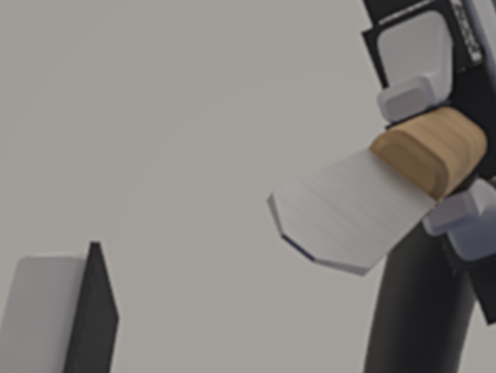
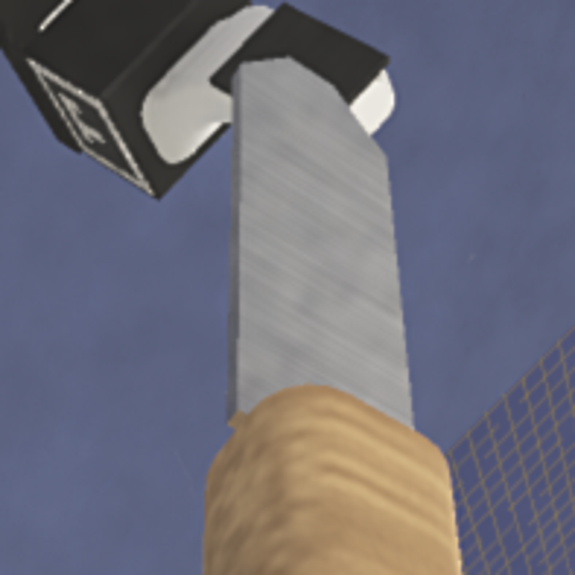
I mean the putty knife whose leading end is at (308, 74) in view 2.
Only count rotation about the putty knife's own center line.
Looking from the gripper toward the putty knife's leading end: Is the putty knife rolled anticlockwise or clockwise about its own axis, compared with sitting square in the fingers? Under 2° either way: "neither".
Clockwise
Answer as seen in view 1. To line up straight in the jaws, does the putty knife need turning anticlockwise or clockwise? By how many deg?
Clockwise, 32°
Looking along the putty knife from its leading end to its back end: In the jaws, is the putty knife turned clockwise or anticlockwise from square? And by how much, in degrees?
Anticlockwise, 32°
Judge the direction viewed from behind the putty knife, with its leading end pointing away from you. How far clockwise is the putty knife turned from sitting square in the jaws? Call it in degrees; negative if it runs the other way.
32
